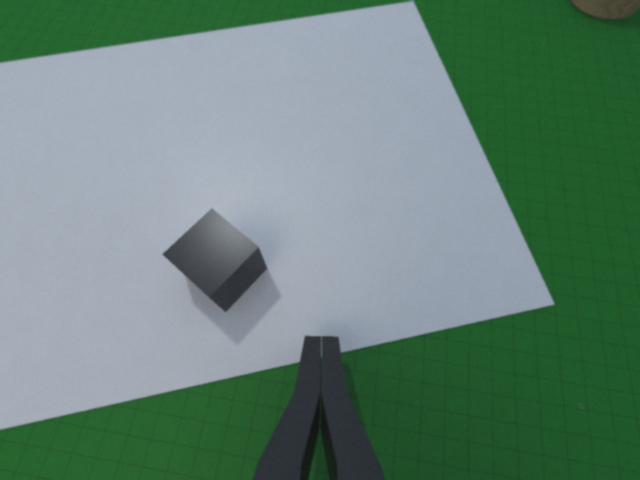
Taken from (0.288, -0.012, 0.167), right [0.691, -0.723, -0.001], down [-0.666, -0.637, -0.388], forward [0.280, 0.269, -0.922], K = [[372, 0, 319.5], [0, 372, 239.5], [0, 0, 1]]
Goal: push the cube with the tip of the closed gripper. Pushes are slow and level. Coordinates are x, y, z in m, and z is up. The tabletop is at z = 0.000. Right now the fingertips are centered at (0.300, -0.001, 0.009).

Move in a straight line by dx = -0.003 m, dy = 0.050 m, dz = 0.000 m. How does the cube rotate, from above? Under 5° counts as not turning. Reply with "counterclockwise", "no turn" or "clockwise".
no turn
